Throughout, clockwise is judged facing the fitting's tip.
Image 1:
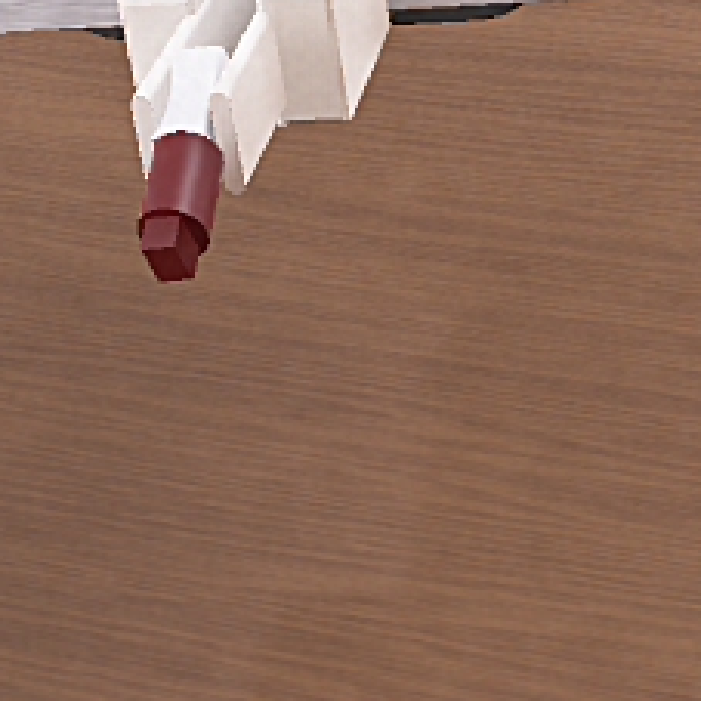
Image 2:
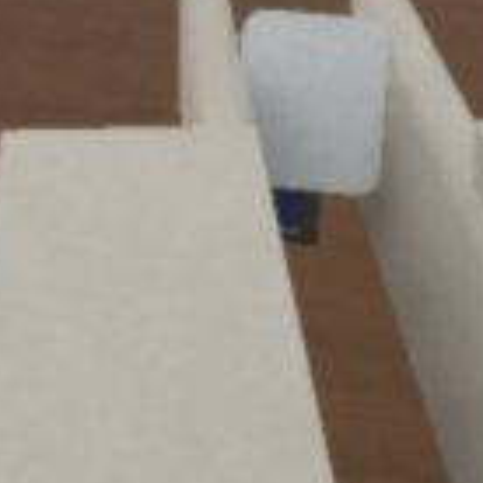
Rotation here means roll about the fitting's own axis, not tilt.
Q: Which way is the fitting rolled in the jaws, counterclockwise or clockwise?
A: counterclockwise
